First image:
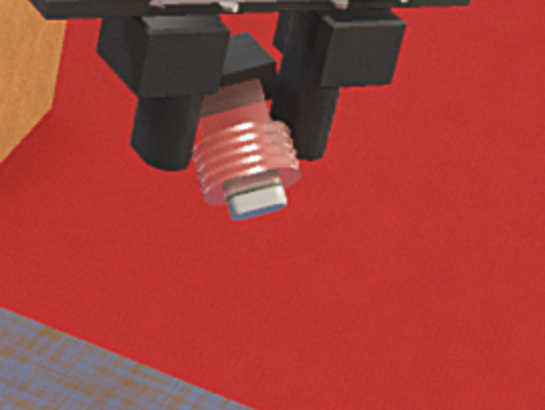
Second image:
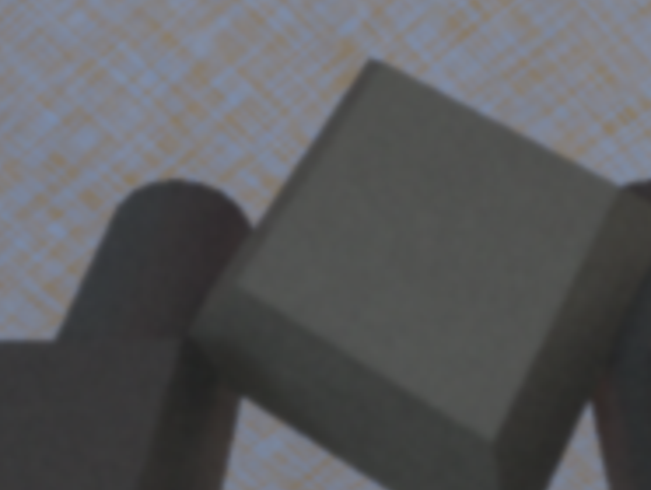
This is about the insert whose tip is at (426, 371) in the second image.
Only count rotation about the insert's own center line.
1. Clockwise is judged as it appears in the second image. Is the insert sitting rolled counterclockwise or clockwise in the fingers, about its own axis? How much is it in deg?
30° clockwise
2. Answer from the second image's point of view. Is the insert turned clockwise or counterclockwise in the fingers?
clockwise
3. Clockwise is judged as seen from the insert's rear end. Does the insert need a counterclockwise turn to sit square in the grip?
yes
